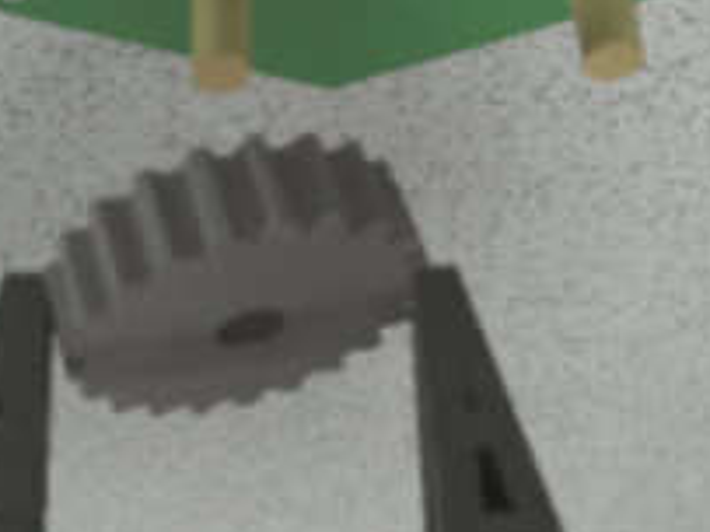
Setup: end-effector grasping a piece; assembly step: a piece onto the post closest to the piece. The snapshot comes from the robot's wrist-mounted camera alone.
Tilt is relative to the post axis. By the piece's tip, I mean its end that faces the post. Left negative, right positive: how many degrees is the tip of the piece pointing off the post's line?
-14.8°
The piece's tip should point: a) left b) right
b
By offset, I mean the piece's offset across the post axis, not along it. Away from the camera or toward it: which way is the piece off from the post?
away
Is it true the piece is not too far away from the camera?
No
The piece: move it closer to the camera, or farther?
Closer
